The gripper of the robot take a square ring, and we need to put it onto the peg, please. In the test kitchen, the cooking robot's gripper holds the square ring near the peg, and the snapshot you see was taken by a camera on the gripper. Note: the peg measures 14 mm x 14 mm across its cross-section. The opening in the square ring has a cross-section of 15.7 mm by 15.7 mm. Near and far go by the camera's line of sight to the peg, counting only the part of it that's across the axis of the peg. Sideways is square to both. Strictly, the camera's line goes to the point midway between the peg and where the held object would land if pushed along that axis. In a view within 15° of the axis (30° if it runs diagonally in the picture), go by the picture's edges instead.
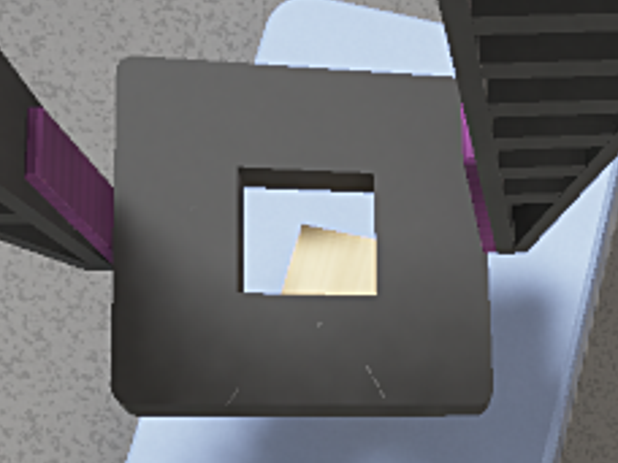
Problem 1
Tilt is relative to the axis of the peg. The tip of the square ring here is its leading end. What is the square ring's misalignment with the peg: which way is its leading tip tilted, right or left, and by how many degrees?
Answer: Left, 8 degrees
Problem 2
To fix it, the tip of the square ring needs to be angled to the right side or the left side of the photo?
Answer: It needs to be angled to the right side.
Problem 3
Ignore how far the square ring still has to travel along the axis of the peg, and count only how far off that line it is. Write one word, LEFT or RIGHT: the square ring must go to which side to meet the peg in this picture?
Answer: RIGHT
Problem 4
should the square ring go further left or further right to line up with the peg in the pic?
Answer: further right
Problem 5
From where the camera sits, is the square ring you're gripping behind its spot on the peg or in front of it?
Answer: Behind
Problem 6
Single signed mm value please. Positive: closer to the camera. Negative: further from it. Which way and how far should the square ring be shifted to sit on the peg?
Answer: 3.6
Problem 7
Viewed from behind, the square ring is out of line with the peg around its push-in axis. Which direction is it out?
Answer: Counterclockwise
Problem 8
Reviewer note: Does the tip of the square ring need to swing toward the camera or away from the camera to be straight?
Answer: The tip needs to swing 6° toward the camera.
